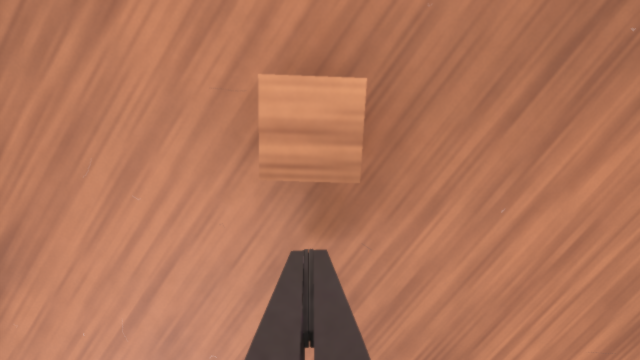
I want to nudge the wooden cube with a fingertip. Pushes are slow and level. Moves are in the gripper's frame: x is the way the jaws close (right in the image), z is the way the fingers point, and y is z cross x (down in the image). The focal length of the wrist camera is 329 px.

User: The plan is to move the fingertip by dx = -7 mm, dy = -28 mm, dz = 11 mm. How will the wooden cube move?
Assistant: It slides, and turns clockwise by about 10° (seen from above).

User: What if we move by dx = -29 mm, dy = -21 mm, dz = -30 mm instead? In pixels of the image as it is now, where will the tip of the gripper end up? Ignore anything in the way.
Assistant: (148, 307)

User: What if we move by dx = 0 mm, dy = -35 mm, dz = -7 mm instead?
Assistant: (301, 172)

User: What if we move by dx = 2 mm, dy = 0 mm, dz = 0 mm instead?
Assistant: (315, 256)
